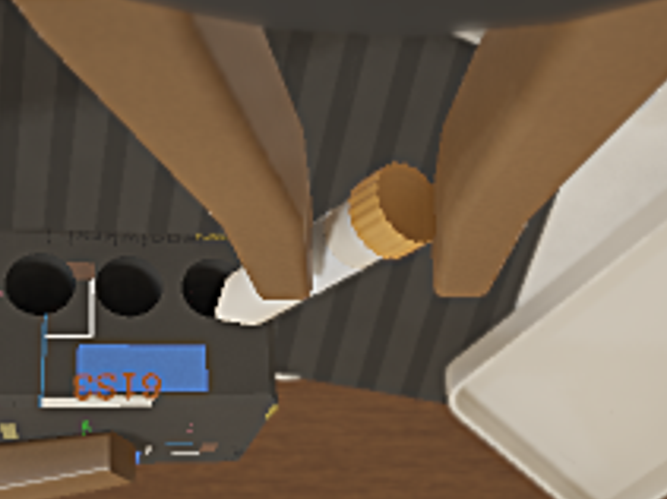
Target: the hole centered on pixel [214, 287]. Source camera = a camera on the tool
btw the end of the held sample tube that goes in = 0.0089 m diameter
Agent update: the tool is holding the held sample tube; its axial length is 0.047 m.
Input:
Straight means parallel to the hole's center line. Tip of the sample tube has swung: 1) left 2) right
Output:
1
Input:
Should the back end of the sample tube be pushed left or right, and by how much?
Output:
Left, 22.0°
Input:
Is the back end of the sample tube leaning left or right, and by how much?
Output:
Right, 22.0°
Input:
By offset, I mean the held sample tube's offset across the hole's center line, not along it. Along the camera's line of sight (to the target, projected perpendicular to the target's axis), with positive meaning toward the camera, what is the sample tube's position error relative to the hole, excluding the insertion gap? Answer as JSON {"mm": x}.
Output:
{"mm": 8.4}
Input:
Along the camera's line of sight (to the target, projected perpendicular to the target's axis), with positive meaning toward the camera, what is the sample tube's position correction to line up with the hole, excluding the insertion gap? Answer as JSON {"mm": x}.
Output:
{"mm": -8.4}
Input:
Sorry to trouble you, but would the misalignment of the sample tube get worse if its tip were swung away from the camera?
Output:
No
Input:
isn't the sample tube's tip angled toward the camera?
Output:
yes
